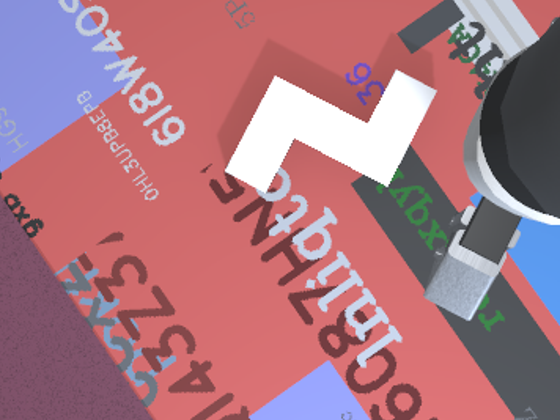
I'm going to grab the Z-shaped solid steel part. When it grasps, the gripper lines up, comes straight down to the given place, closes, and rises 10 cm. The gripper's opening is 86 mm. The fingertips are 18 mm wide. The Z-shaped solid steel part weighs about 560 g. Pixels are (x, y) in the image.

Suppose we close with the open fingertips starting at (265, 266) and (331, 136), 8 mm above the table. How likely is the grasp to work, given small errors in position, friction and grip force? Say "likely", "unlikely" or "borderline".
unlikely
